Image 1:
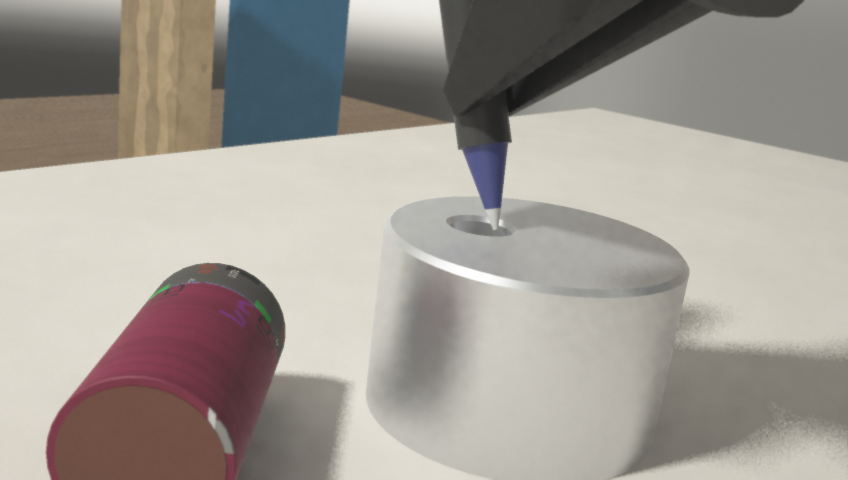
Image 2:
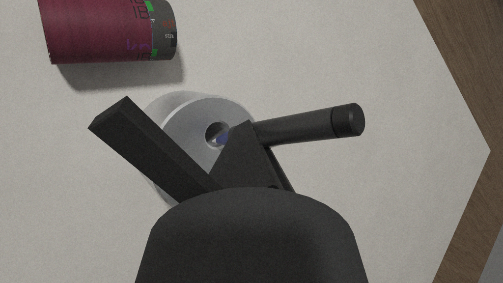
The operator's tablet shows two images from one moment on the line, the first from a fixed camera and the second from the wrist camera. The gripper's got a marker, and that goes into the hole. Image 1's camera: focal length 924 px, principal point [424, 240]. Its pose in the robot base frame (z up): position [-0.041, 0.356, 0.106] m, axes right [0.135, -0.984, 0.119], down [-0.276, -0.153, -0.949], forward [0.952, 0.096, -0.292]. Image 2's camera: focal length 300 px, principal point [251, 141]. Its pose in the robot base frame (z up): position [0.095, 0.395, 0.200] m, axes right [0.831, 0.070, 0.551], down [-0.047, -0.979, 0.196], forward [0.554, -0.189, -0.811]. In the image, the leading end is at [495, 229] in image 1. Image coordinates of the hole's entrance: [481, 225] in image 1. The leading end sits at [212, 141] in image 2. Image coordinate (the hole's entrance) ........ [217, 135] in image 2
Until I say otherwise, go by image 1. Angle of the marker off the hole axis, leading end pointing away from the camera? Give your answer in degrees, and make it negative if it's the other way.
-14

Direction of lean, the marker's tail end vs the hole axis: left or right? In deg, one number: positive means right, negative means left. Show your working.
Leading end at [495, 229]
50 mm back along its center line: [468, 21]
If it were straight, that would be at [527, 17]
The difference has a component of 58.2 px left
At about 4.33 px/mm, that's 58.2 / 4.33 = 13.4 mm
Its tail end leans asin(13.4 / 50) = 16° that way, so its leading end points right
Final answer: -16

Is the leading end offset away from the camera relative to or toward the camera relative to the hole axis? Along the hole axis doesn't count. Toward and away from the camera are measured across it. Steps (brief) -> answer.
Image 1: leading end at [495, 229], hole at [481, 225]
Image 2: leading end at [212, 141], hole at [217, 135]
Let g be the gap along the axis, d the offset away from image 1's camera, and s the offset to the right in image 1
s ≈ 3.5 mm
In image 1 it looks -0.6 mm out along the axis: 0.96 g + 0.27 d = -0.6
In image 2 it looks -1.4 mm out along the axis: 0.49 g + 0.8 d + 0.34 s = -1.4
Solving: g = 0.3 mm, d = -3.4 mm
Final answer: toward
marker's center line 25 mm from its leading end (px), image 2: [243, 136]
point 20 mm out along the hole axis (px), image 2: [235, 141]
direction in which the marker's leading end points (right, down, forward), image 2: [-0.73, 0.10, 0.68]
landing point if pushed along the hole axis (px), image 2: [212, 141]
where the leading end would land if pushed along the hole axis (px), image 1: [495, 231]

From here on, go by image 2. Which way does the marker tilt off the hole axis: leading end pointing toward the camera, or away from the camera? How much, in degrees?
7° toward
